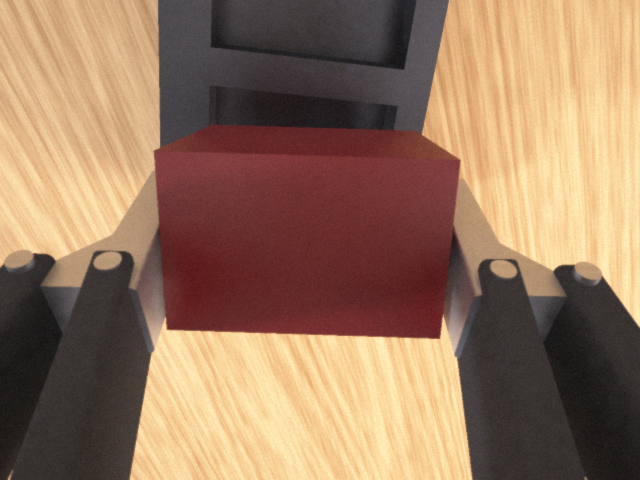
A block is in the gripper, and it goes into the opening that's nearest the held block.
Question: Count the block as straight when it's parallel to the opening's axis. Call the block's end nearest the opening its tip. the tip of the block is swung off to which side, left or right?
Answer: right
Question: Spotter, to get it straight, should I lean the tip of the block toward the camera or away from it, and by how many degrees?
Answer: Toward the camera, 7.4°
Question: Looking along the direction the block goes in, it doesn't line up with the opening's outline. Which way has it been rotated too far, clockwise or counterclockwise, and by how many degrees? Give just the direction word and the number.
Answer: counterclockwise 4.9
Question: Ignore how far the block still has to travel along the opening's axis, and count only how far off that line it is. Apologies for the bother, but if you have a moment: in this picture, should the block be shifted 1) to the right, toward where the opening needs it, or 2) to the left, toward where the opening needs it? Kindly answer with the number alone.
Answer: 2
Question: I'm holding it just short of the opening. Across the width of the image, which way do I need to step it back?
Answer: To the left.
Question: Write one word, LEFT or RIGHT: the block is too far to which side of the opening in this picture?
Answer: RIGHT
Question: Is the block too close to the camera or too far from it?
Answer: Too far
